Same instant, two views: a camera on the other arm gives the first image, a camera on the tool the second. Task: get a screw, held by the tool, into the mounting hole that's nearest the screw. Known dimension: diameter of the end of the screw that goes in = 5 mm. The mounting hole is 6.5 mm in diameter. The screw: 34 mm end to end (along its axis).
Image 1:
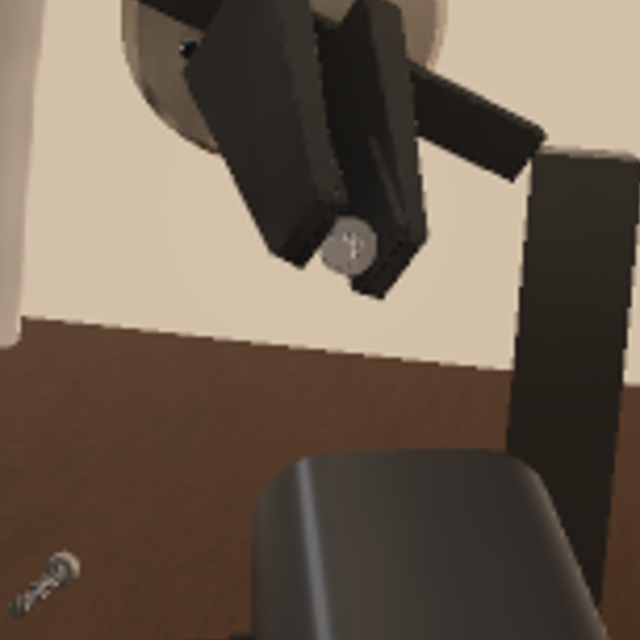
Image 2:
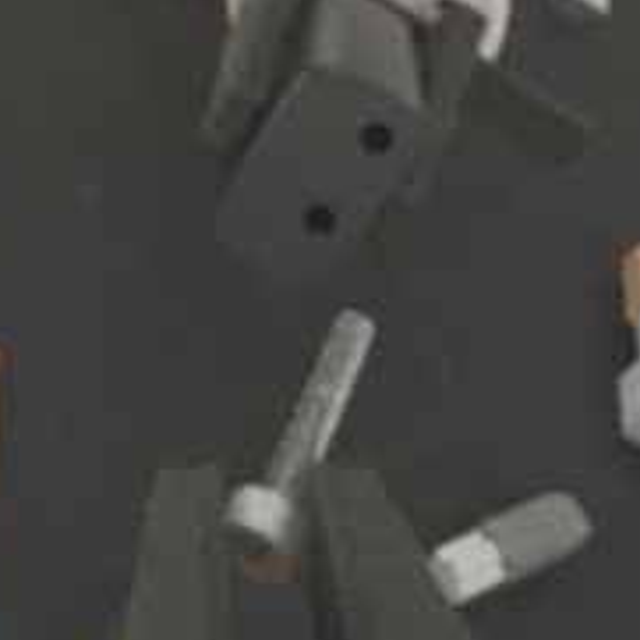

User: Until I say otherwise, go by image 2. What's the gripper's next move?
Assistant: Tilt the screw's tail end 18° right and 14° toward the camera, pivoting on its tip. Move the screw 4 mm right and 2 mm away from the camera. Then guide it straight in.
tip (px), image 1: (338, 252)
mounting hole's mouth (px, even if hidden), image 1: (349, 528)
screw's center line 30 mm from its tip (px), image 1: (348, 246)
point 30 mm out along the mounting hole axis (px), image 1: (325, 370)
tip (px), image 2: (355, 326)
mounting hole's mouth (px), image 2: (376, 138)
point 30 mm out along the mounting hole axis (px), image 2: (380, 214)
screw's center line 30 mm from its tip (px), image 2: (269, 524)
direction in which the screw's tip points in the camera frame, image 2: [0.44, -0.55, 0.71]
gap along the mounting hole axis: 65 mm
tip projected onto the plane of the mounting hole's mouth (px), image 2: (354, 128)
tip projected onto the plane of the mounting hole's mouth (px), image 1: (397, 531)
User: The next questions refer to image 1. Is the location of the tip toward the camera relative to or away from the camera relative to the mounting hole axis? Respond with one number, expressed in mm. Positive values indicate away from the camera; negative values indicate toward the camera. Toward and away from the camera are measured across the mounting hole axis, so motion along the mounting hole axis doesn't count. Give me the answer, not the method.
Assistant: 1
